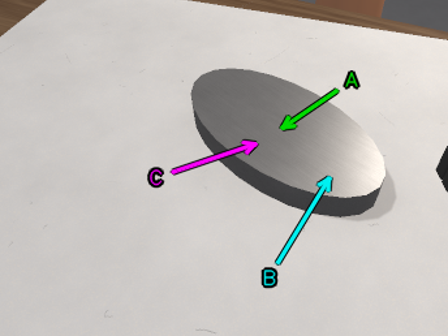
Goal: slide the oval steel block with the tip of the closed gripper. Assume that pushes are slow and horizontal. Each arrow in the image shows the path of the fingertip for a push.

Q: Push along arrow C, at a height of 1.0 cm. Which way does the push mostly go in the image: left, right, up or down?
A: right

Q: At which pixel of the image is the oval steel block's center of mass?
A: (279, 134)

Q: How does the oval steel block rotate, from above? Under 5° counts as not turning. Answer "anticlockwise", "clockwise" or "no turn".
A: no turn
